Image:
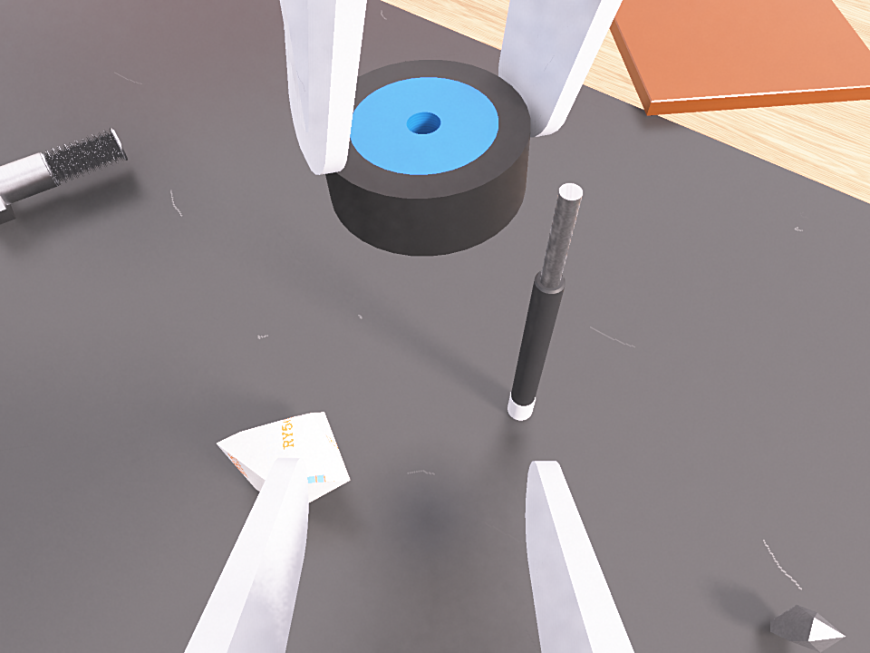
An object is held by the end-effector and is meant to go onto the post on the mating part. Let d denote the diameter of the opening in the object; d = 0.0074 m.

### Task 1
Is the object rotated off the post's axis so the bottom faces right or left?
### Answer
right

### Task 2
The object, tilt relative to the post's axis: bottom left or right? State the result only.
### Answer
right

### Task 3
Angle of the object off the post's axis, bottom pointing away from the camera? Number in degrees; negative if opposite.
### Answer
-1

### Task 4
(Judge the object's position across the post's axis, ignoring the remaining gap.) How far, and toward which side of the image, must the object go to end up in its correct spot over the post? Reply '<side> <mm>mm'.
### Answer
right 33mm
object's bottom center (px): (427, 185)
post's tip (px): (570, 191)
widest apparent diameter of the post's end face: 24 px
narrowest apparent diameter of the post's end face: 17 px
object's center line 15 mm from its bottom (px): (424, 133)
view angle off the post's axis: 46 degrees
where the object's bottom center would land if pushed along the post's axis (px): (427, 190)
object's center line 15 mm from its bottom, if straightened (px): (427, 134)
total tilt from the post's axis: 3 degrees
